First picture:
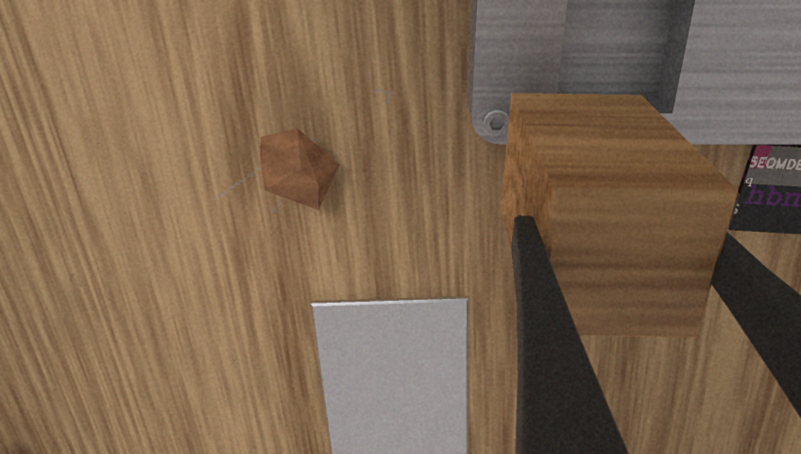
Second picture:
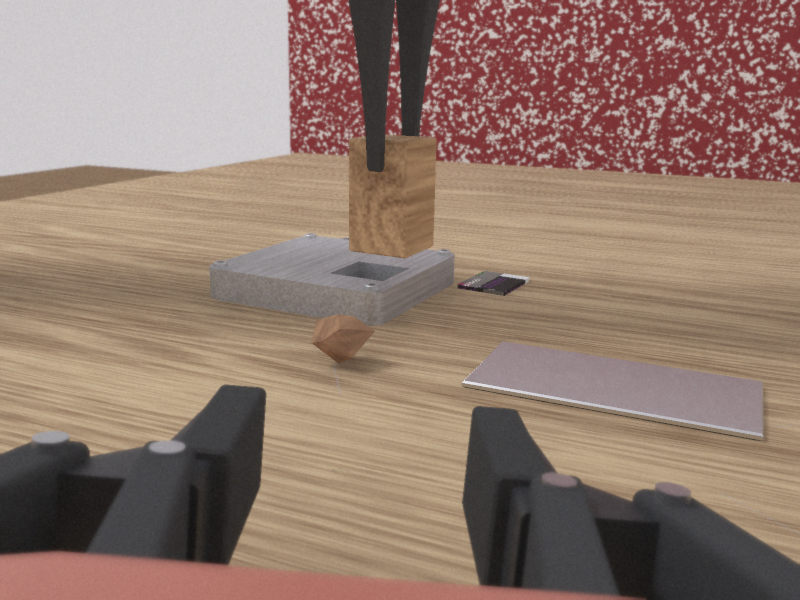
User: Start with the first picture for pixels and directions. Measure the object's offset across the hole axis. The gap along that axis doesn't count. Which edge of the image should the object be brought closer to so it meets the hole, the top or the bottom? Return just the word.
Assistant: top
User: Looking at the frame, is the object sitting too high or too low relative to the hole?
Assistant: Too low
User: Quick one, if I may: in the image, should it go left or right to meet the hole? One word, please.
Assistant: right
